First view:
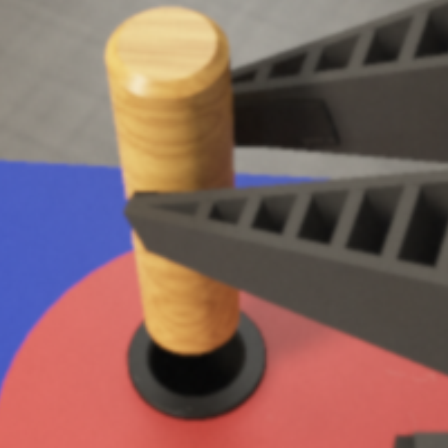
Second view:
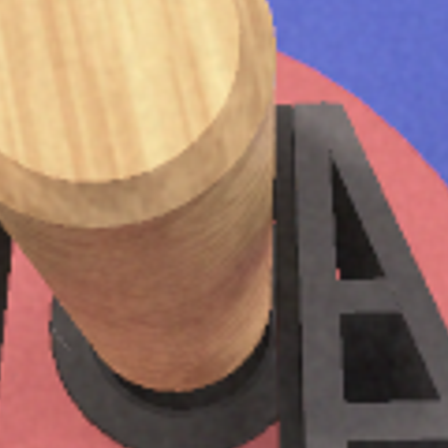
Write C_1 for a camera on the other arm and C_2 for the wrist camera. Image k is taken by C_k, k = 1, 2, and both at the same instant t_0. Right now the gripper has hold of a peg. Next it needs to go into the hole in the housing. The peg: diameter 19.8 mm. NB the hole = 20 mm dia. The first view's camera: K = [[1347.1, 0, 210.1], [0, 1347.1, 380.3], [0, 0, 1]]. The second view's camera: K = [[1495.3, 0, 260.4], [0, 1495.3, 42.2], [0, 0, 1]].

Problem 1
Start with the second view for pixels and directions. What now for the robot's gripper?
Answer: It's lined up and straight, so push it straight in.
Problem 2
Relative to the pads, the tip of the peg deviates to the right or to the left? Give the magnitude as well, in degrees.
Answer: 0°
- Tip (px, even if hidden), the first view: (193, 318)
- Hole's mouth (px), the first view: (196, 354)
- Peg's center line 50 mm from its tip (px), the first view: (178, 161)
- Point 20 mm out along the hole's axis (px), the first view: (191, 302)
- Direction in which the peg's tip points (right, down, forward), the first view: [0.04, 0.51, 0.86]
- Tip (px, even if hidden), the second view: (176, 296)
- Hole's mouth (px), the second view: (183, 319)
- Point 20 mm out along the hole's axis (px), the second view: (173, 286)
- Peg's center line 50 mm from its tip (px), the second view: (137, 174)
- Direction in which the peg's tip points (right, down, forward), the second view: [0.00, 0.34, 0.94]
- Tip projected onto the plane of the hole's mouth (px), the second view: (183, 319)
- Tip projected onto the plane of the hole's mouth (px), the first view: (196, 354)
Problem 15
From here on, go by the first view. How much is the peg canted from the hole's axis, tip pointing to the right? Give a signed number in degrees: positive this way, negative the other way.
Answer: 0
